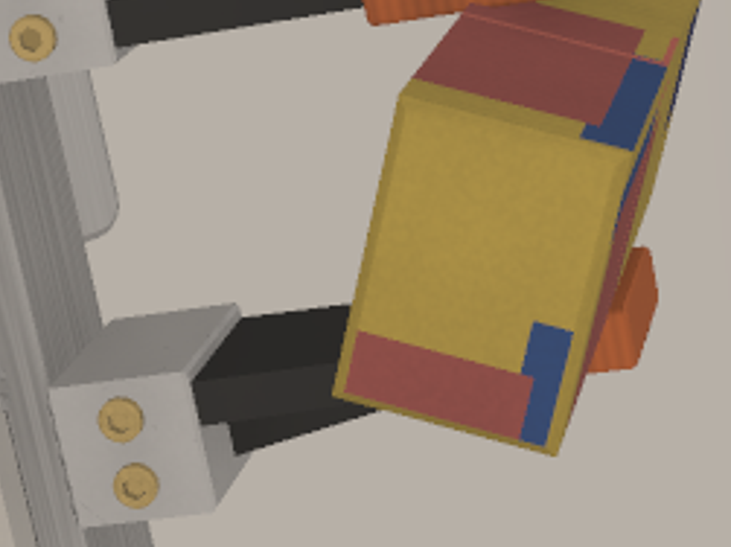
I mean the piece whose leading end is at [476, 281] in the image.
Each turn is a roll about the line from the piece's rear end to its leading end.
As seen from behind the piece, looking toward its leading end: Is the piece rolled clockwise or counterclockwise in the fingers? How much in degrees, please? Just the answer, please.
Counterclockwise, 24°
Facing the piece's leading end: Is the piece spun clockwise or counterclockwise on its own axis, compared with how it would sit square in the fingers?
Clockwise
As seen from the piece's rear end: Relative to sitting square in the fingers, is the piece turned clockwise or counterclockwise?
Counterclockwise
